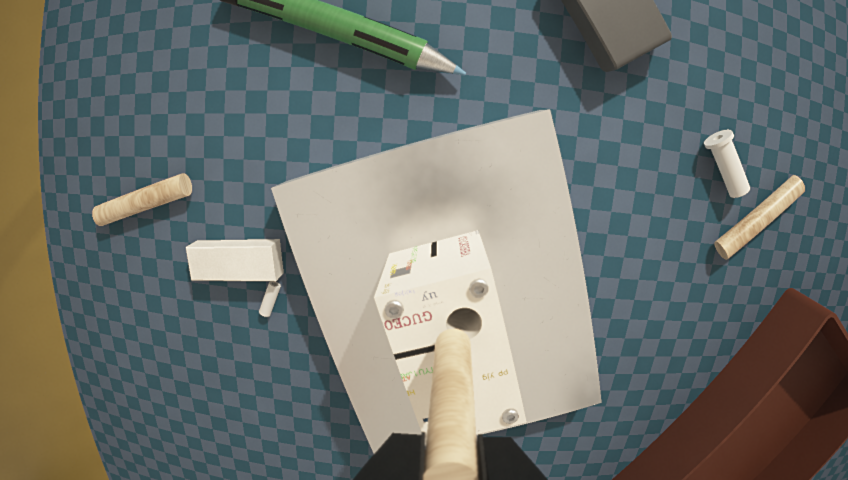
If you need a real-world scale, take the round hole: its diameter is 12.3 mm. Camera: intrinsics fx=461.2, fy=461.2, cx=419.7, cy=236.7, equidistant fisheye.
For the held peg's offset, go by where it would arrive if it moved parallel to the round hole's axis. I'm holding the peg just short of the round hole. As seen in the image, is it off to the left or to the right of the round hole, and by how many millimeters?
To the left, 4.3 mm

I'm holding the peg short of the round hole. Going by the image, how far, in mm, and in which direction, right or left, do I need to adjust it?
4.3 mm, right

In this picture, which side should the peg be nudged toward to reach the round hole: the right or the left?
It should be nudged toward the right.

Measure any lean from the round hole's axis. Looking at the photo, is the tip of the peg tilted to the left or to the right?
To the right.

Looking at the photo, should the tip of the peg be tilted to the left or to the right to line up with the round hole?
To the left.

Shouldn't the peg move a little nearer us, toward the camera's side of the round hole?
Yes
